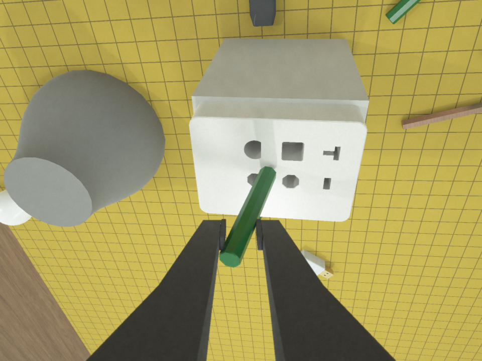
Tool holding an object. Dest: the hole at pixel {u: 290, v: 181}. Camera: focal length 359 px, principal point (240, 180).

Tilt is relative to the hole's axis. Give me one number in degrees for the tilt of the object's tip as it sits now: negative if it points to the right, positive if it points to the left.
-10°
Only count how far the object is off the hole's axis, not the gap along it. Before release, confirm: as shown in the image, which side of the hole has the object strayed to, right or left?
Left
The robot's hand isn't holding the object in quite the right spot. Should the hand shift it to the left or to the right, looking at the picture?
It should shift it to the right.
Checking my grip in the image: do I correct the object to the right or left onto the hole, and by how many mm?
Right, 9.9 mm
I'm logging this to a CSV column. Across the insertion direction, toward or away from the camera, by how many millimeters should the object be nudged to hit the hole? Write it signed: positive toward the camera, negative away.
-5.6
